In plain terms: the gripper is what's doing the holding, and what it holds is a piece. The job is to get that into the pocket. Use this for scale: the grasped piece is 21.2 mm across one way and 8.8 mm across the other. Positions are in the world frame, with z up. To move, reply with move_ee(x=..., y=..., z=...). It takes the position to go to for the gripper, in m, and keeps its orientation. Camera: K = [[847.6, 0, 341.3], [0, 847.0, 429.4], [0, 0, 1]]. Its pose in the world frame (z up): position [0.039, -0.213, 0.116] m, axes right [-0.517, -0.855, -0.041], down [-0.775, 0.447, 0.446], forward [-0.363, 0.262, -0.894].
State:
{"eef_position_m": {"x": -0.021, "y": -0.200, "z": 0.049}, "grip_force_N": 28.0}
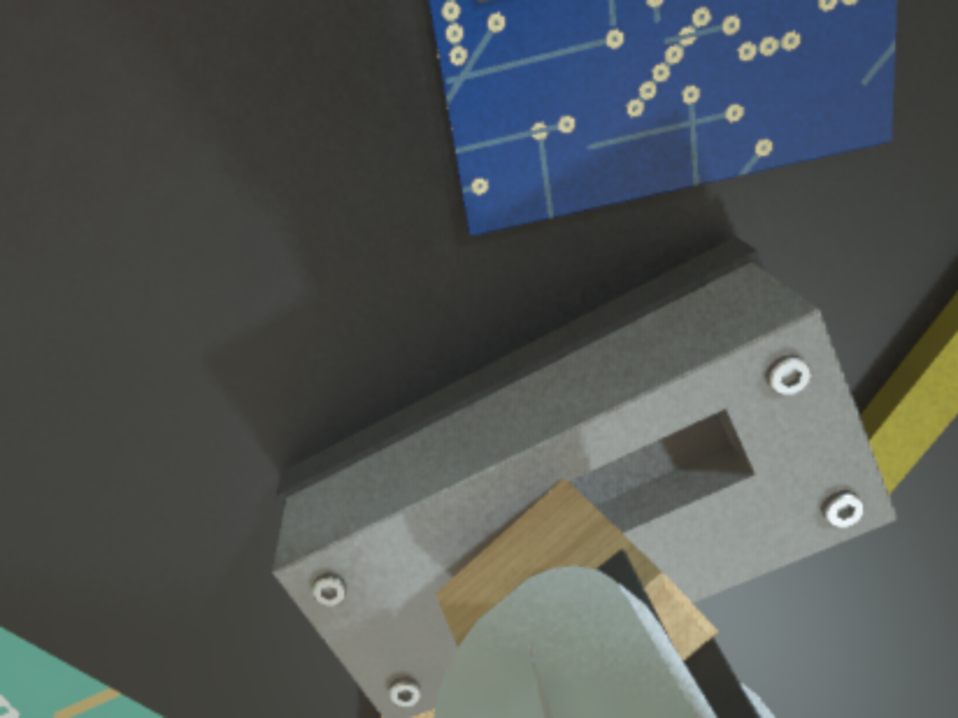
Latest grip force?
28.0 N
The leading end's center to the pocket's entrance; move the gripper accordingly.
move_ee(x=-0.021, y=-0.218, z=0.047)
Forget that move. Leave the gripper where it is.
move_ee(x=-0.021, y=-0.200, z=0.049)
